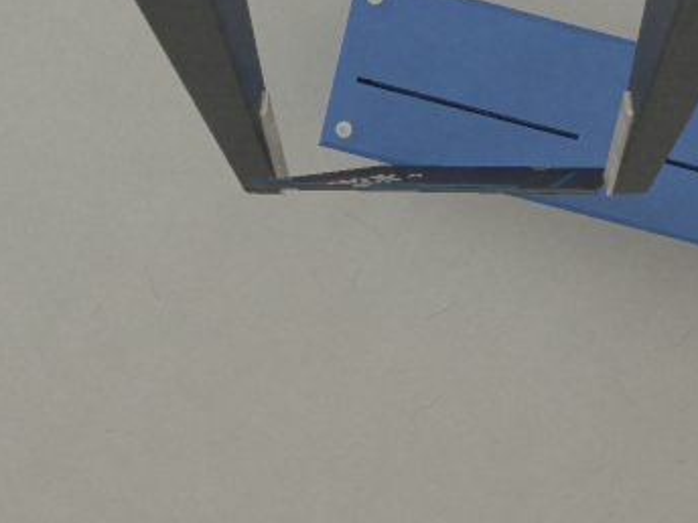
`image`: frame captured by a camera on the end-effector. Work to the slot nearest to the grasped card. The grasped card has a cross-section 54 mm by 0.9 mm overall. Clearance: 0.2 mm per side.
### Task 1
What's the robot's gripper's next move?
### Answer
Swing the grasped card's back end 9° to the right and 2° toward the bottom of the picture, pivoting on its leading end. Turn it 15° clockwise, as seen from its back end. Shift the grasped card 6 mm to the left and 14 mm toward the top of the picture. Then slide it straight in.
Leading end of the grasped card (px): [494, 168]
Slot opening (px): [468, 108]
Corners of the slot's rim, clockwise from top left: [361, 77], [575, 133], [573, 139], [360, 83]

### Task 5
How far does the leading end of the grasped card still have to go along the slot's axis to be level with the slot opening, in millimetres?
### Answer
Unclear from nearly end-on: roughly 0 to 15 mm. A side view would help.
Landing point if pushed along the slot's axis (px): [494, 166]
